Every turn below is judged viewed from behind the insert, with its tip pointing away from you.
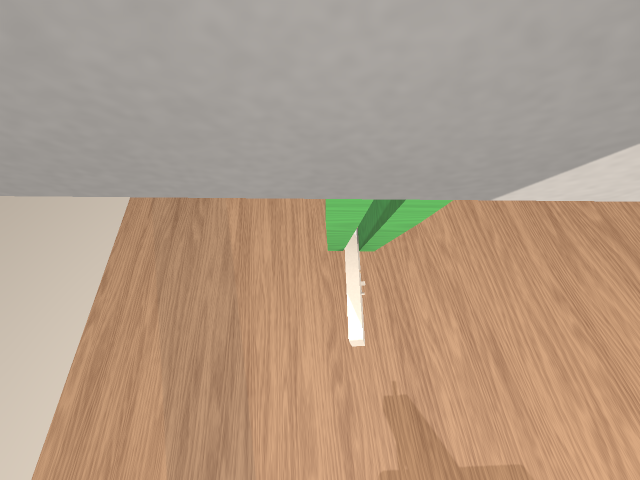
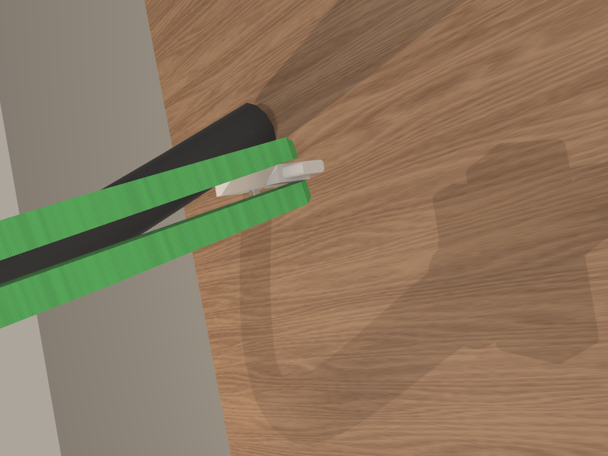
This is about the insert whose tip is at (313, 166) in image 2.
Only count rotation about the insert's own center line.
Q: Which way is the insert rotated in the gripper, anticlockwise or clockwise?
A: anticlockwise
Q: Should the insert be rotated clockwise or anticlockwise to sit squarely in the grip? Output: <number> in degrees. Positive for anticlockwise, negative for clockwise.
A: -12
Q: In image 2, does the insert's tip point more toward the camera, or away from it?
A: toward
